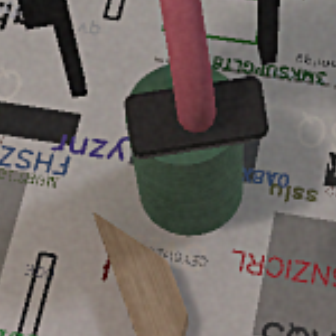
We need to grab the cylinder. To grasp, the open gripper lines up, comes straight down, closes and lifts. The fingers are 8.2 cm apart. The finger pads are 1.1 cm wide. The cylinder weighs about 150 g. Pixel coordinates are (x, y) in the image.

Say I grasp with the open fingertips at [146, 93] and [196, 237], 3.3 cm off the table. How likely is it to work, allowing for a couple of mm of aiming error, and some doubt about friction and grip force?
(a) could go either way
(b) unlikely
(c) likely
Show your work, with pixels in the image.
Way in: clear.
The fingers overlap it by 4.4 cm from their tips.
Width at the pads: 5.1 cm
Once gripped, the pads press on it about 10° from head-on.
Weight: about 150 g
Center of mass: [187, 152], 0.9 cm horizontally from the middle of where it's gripped
The pads can hold that.
Answer: c
